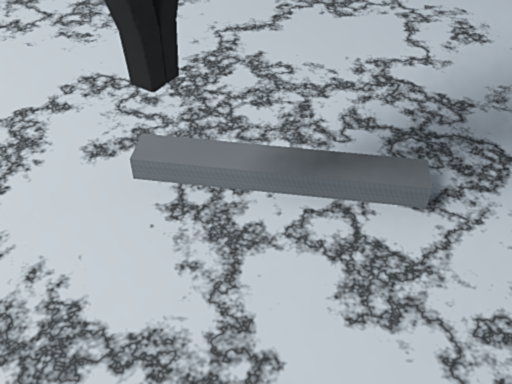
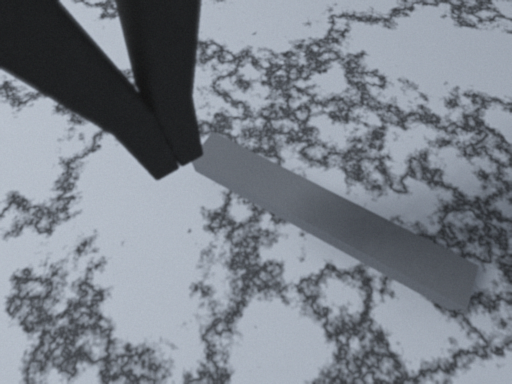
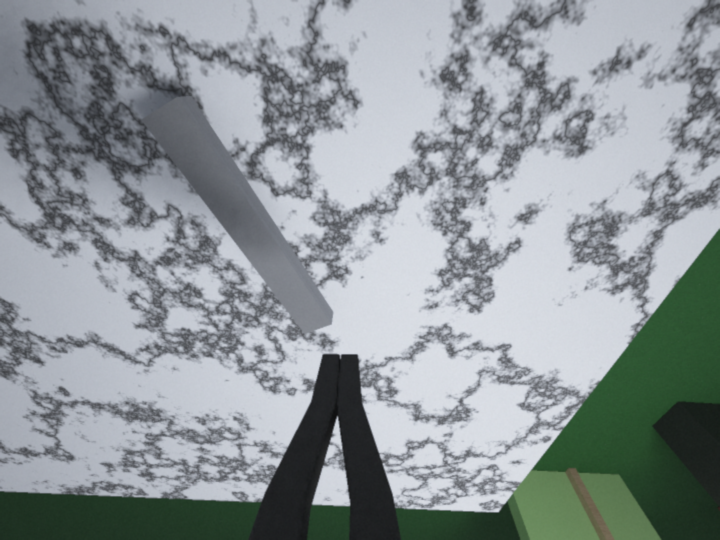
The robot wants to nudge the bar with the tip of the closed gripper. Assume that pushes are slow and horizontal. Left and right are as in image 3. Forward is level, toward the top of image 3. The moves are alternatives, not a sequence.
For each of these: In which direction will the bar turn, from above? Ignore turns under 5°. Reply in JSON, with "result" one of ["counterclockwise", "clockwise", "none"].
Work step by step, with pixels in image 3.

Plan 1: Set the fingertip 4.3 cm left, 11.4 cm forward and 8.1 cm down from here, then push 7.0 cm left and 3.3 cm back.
Center of mass: (258, 236)
Path: (260, 93) to (150, 157)
Looking along the push, its line passes 6.9 cm right of the center of mass.
Pushing on the right turns it counterclockwise.
Answer: {"result": "counterclockwise"}

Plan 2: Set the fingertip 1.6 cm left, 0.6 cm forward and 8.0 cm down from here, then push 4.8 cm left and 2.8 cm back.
Center of mass: (258, 236)
Path: (324, 268) to (264, 298)
Looking along the push, its line passes 4.3 cm left of the center of mass.
Pushing on the left turns it clockwise.
Answer: {"result": "clockwise"}

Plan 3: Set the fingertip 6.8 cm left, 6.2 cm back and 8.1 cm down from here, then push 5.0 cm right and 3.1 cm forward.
Center of mass: (258, 236)
Path: (268, 336) to (326, 307)
Looking along the push, its line passes 7.4 cm right of the center of mass.
Pushing on the right turns it counterclockwise.
Answer: {"result": "counterclockwise"}

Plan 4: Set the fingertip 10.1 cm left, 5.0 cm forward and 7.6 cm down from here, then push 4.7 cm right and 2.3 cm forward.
Center of mass: (258, 236)
Path: (184, 211) to (252, 174)
Looking along the push, its line passes 3.6 cm left of the center of mass.
Pushing on the left turns it clockwise.
Answer: {"result": "clockwise"}

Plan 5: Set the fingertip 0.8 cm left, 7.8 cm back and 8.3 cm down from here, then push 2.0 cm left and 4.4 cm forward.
Center of mass: (258, 236)
Path: (340, 348) to (312, 309)
The line of the push goes through the center of mass.
That leaves almost no lever to turn it.
Answer: {"result": "none"}

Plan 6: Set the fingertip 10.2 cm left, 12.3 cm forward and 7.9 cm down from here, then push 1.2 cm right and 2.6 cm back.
Center of mass: (258, 236)
Path: (141, 72) to (180, 128)
The line of the push goes through the center of mass.
That leaves almost no lever to turn it.
Answer: {"result": "none"}
